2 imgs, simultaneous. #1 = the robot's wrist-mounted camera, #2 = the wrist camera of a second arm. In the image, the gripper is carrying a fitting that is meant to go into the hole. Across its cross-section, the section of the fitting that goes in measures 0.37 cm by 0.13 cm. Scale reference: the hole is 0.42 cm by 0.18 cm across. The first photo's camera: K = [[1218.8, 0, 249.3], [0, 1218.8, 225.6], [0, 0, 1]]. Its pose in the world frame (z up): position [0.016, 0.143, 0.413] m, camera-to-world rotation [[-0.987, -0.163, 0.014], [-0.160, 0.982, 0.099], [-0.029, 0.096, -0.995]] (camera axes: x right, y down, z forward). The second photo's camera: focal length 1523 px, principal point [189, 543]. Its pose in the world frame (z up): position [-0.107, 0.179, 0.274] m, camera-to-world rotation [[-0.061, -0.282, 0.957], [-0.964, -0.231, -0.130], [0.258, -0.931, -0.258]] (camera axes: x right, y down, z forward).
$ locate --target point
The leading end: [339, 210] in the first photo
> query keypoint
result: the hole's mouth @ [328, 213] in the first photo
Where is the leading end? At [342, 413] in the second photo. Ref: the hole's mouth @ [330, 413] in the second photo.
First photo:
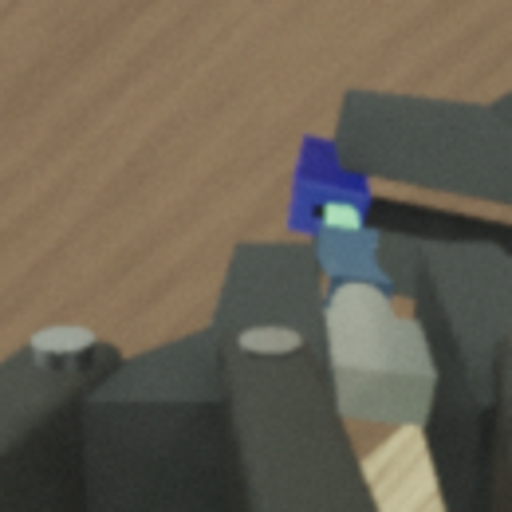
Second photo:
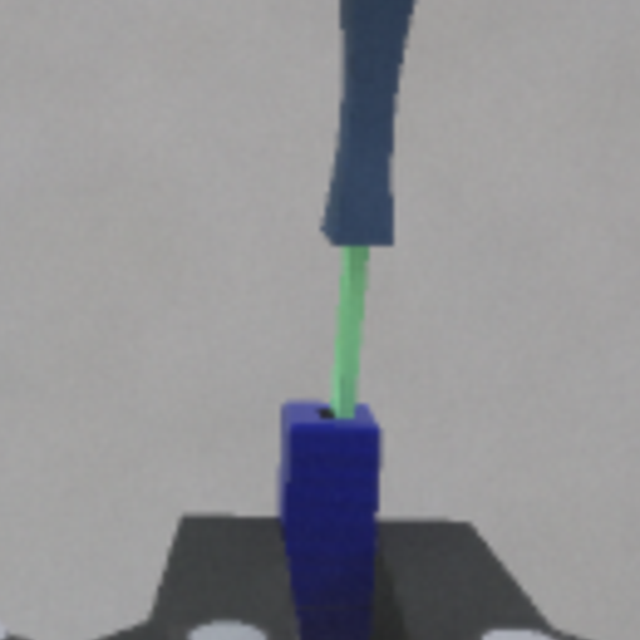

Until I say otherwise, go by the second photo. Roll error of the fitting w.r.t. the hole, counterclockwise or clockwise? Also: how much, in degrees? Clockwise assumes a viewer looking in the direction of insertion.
Can't tell exactly from this view: probably between 20° clockwise and 13° counterclockwise. I'd look again from closer, or from another side.
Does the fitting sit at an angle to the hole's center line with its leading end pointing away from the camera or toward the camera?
Away
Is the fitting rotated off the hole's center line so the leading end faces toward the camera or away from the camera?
Away
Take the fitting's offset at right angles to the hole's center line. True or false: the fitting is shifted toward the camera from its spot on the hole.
True
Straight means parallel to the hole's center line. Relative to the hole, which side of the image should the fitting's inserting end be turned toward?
Right
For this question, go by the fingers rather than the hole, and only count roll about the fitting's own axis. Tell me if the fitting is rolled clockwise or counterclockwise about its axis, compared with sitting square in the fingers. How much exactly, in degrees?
Unclear from this view: somewhere between 33° clockwise and 0°. I'd look again from closer, or from another side.
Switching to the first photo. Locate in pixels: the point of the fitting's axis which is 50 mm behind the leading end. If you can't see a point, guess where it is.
[375, 378]
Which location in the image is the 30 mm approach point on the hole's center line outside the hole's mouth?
[326, 301]
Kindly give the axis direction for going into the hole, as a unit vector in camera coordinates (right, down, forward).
[0.07, -0.32, 0.94]
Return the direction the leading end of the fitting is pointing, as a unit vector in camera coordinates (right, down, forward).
[0.00, -0.32, 0.95]
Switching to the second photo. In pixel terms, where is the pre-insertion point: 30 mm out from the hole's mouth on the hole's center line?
[351, 3]
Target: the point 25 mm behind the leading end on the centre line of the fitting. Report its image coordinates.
[370, 72]
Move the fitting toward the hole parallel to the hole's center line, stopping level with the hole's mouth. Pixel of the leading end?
[342, 416]
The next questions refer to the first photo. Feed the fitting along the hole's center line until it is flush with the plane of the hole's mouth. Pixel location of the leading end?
[339, 210]
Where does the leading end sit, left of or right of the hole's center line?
Right
